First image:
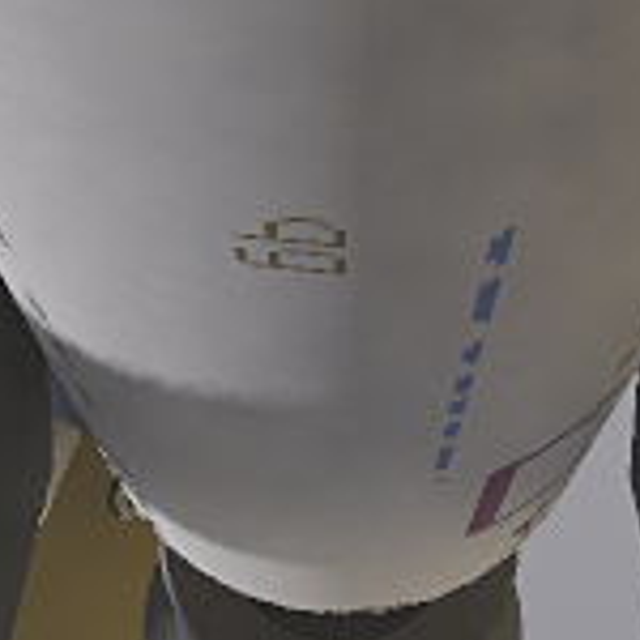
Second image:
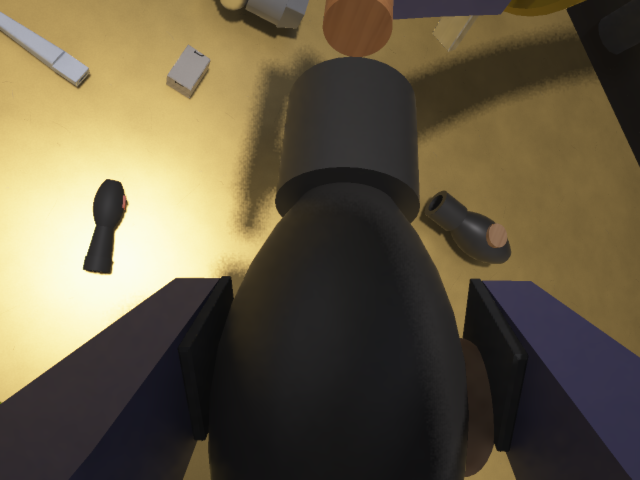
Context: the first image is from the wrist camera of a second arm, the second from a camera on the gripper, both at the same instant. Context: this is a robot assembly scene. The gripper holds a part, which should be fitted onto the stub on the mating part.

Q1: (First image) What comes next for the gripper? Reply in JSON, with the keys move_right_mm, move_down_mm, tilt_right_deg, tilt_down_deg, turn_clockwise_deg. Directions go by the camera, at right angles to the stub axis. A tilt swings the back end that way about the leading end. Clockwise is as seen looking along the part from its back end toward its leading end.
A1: {"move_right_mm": 0.0, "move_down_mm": -0.1, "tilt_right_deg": 1, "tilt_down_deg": -1, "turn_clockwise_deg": 0}
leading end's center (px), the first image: [338, 524]
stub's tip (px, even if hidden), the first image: [339, 453]
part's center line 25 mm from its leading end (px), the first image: [335, 586]
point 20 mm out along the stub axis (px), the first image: [339, 516]
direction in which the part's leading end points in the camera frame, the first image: [-0.03, -0.48, -0.88]
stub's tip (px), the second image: [357, 28]
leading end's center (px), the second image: [351, 107]
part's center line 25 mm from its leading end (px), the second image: [345, 222]
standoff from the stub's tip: 22.3 mm
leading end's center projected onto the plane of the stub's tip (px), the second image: [357, 28]
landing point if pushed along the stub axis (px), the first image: [339, 456]
